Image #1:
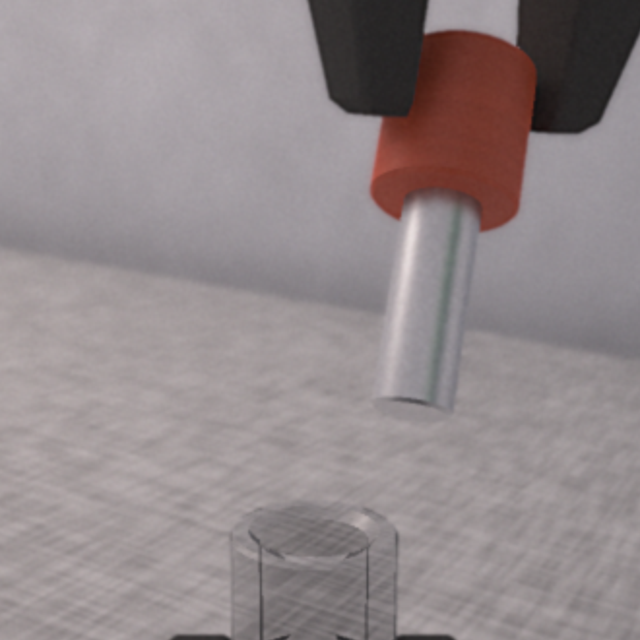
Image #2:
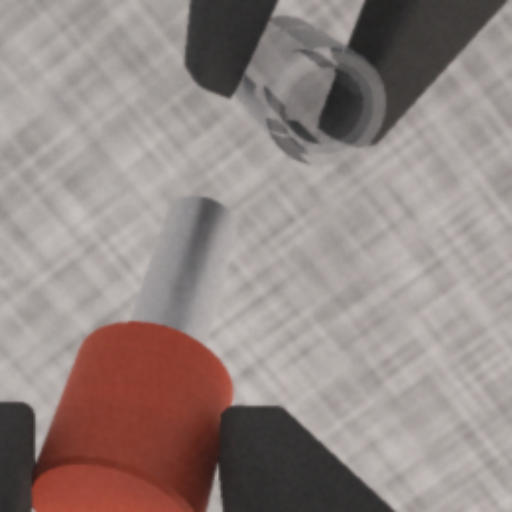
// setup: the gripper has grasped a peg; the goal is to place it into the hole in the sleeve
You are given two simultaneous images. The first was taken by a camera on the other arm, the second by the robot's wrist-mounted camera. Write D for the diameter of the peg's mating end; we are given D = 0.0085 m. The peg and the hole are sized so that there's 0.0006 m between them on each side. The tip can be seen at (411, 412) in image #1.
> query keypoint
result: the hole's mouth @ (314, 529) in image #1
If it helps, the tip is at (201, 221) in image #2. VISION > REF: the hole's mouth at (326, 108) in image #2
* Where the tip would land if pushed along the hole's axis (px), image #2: (193, 205)
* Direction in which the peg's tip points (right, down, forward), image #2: [0.29, -0.60, 0.75]
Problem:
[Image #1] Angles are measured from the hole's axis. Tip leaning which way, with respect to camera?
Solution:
Toward the camera.
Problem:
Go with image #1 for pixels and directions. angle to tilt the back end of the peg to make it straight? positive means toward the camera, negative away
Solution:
+30°
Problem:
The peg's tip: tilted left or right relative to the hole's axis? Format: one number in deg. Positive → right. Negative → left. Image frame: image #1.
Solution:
-8
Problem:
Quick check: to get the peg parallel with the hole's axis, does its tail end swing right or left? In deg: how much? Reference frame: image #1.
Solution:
8° left
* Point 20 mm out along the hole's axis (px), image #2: (382, 156)
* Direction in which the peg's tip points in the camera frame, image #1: [-0.18, 0.94, -0.29]
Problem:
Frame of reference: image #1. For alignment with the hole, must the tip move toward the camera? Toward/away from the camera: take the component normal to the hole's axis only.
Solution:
Yes
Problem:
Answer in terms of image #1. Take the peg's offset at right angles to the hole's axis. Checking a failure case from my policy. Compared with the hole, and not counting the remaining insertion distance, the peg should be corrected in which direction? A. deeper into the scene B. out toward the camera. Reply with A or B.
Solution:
B
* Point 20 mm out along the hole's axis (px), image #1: (315, 305)
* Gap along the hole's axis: 6 mm
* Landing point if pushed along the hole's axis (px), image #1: (410, 464)
